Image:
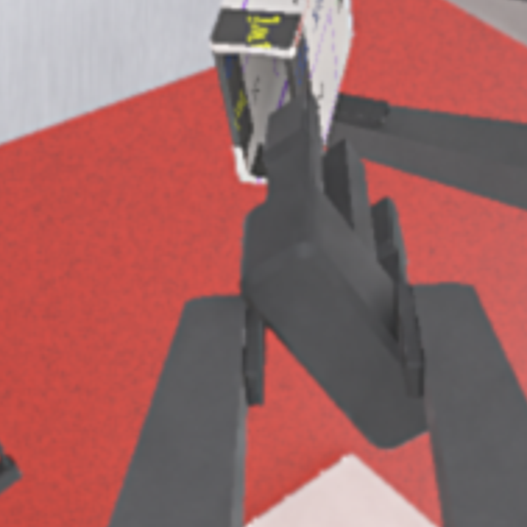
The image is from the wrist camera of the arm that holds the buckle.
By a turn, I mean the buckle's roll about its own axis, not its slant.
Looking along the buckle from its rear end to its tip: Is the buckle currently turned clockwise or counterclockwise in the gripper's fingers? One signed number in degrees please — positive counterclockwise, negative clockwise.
+31.5

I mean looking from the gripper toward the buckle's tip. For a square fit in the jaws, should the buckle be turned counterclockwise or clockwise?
clockwise

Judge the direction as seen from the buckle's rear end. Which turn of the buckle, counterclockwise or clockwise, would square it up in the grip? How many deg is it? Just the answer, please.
clockwise, 31.5°
